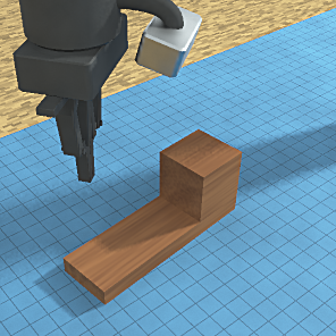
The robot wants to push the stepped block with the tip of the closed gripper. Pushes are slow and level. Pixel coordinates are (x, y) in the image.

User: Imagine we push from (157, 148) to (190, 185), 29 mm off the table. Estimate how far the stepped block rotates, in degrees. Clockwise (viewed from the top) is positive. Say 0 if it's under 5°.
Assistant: 16
